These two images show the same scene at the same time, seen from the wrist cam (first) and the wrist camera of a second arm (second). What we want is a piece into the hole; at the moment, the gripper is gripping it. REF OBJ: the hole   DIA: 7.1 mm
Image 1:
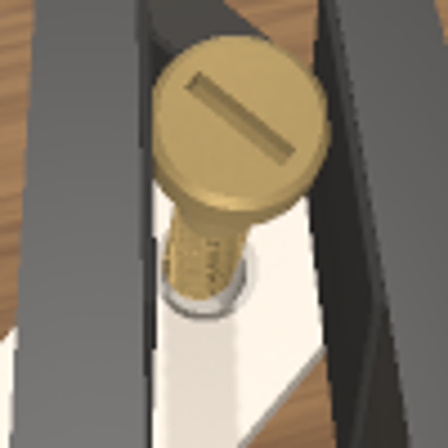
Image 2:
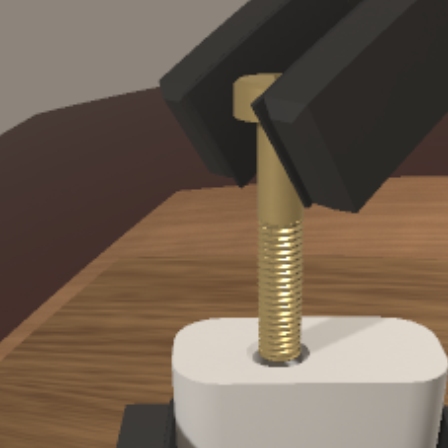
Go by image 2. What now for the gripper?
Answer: Shift the piece 0.001 m away from the viewer. Then push it straight in.
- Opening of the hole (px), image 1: [204, 268]
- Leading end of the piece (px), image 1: [198, 265]
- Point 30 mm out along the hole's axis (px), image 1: [232, 159]
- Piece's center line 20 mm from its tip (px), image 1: [217, 197]
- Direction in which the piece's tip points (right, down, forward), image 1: [-0.01, 0.29, 0.96]
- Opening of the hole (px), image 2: [277, 352]
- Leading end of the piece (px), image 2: [279, 352]
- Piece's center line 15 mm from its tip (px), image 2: [280, 250]
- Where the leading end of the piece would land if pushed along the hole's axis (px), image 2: [279, 353]
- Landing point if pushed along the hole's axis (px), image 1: [198, 266]
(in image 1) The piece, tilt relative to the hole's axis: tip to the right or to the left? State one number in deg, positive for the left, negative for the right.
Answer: 1
